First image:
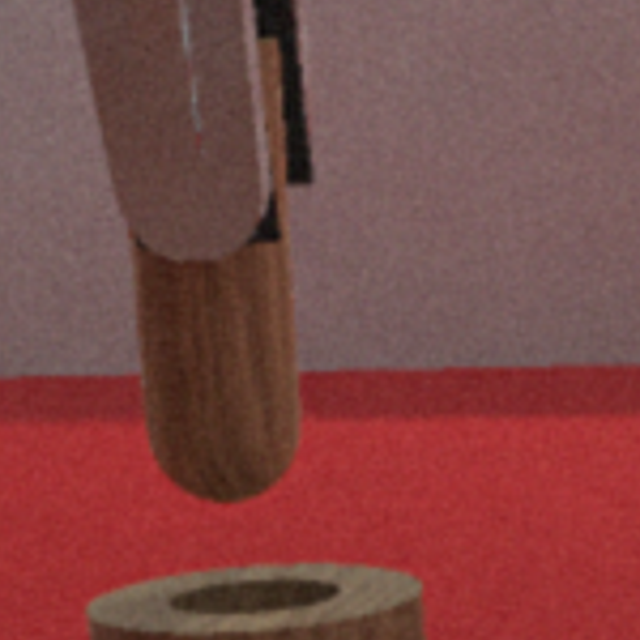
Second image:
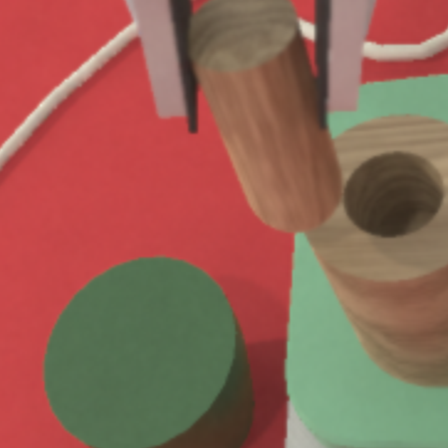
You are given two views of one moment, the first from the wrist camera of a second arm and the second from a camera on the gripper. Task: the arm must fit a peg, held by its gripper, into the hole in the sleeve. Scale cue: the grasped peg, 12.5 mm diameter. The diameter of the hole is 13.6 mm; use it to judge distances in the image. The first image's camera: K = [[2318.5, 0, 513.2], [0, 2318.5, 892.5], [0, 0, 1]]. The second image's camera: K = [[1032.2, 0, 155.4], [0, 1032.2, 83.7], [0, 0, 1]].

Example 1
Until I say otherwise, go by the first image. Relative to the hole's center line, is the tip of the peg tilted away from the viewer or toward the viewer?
Away
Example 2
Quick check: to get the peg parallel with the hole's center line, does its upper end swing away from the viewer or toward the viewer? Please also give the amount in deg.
Away, 4°
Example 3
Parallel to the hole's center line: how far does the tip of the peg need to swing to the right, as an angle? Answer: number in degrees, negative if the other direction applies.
+1
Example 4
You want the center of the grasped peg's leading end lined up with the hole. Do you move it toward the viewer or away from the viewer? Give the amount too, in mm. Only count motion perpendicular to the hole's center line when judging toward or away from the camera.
Toward, 12 mm
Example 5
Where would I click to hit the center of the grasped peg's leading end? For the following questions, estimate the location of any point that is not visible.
(229, 500)
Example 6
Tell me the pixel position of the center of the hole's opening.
(255, 596)
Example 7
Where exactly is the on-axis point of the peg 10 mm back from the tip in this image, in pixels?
(220, 377)
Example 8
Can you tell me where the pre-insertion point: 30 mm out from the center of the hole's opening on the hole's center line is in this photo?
(219, 194)
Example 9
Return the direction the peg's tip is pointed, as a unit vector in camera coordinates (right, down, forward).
[0.03, 0.92, 0.39]
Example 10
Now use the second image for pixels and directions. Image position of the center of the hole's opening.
(392, 193)
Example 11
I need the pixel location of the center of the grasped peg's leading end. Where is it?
(302, 210)
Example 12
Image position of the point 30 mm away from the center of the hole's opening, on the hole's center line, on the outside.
(341, 54)
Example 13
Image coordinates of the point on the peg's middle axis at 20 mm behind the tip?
(270, 115)
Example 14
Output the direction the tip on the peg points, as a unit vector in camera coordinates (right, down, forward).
[0.29, 0.64, 0.71]
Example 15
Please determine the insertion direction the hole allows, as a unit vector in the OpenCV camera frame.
[0.36, 0.60, 0.71]
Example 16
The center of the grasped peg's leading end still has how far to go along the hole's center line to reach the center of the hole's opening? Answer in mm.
6 mm
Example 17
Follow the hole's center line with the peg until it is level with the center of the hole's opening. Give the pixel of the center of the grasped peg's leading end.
(313, 232)
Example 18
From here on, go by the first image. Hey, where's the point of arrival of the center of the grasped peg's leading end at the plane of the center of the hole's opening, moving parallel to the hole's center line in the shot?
(235, 570)
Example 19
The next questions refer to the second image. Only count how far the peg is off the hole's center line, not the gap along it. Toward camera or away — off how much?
1 mm toward the camera.
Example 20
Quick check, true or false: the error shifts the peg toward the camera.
True
